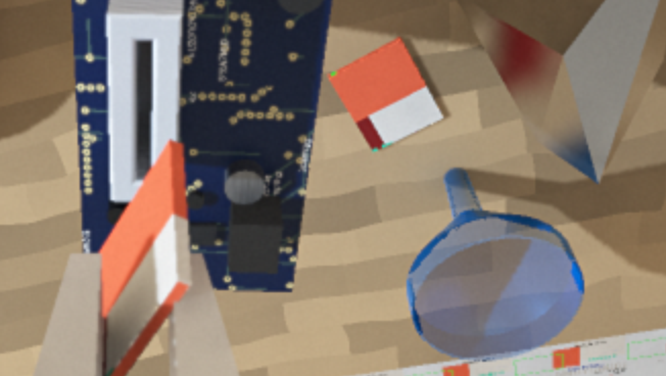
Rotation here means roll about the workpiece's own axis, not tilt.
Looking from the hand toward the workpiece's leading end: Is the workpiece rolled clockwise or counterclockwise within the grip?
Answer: clockwise

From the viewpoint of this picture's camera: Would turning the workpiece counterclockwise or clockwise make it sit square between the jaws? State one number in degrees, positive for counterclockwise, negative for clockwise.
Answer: 27.2
